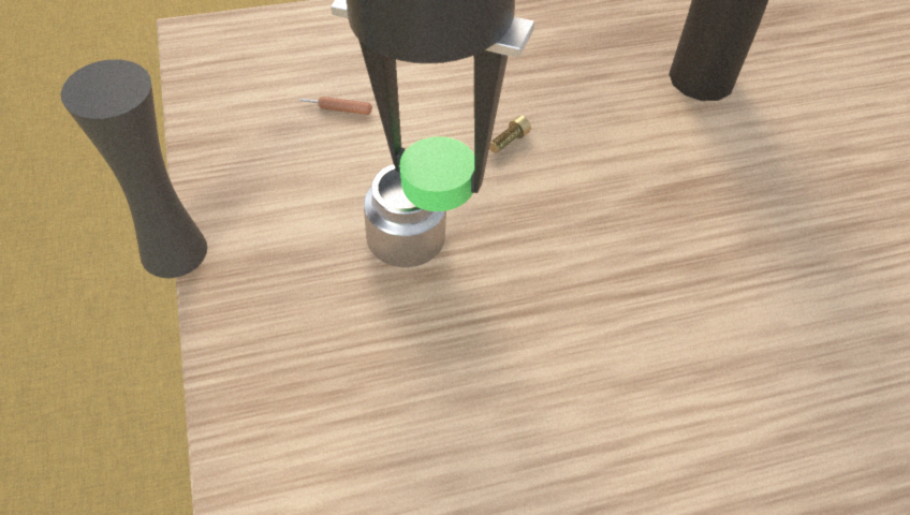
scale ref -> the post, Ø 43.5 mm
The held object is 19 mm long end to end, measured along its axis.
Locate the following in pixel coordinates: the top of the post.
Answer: x=405, y=187
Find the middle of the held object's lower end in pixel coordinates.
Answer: x=438, y=183
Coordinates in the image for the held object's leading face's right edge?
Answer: x=475, y=183
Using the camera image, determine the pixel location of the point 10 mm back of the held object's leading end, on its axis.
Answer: x=438, y=173
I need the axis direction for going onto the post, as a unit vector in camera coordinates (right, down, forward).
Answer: [-0.04, 0.58, 0.81]
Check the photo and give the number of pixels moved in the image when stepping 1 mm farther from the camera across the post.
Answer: 1.2
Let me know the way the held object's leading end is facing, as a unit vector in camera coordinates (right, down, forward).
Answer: [0.02, 0.60, 0.80]
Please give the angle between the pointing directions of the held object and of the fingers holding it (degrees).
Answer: 0
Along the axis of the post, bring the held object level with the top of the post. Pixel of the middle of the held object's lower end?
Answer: x=438, y=189
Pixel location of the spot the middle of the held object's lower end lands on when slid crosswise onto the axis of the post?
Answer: x=405, y=181
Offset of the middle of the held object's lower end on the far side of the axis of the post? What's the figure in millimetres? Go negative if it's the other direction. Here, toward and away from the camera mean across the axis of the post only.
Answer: -1.6
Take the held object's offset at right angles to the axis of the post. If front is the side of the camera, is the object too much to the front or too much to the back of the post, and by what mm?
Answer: Too much to the front, 1.6 mm.
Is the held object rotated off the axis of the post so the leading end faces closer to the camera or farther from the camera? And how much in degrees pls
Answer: 2 deg closer
